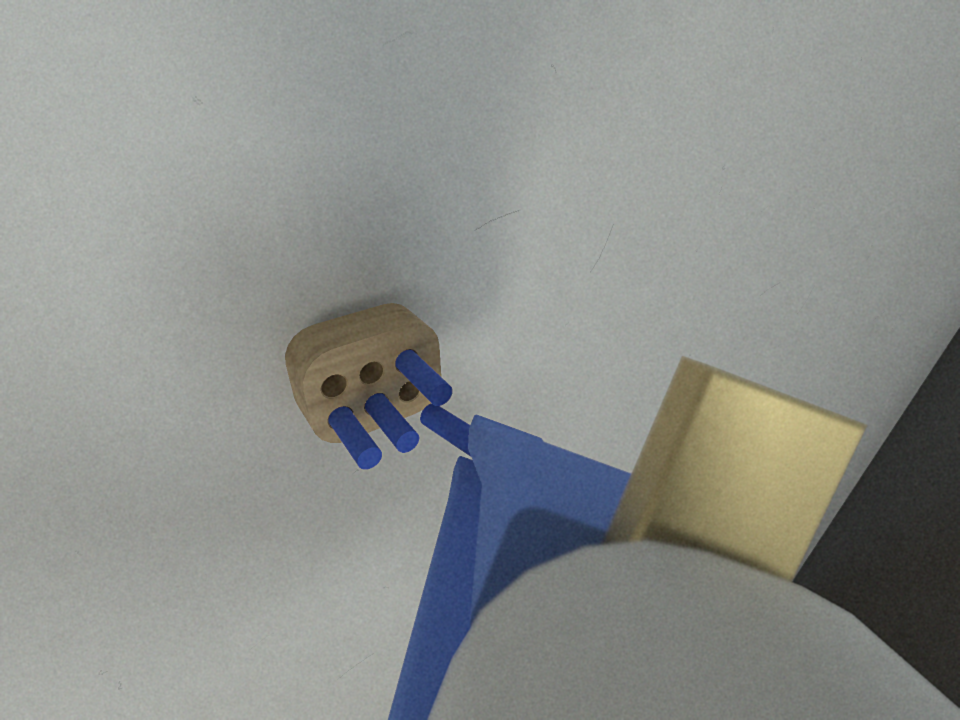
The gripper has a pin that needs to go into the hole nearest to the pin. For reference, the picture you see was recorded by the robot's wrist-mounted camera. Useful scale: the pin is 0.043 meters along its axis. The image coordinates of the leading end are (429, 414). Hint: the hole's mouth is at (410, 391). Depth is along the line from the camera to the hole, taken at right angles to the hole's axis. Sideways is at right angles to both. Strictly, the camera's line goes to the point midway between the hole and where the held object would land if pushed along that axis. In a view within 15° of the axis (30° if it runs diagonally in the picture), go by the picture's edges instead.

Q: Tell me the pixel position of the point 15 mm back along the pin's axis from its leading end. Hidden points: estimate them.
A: (457, 432)
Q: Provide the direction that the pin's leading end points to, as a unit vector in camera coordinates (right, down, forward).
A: [-0.70, -0.35, 0.63]
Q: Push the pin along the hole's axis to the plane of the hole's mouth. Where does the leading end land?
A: (405, 389)
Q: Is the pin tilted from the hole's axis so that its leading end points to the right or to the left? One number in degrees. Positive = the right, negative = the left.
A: -10
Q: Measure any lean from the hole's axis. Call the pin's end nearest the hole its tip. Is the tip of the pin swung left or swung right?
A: It's swung left.
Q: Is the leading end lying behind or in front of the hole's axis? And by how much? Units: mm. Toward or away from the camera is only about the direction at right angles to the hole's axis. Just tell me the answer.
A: in front, 2.5 mm
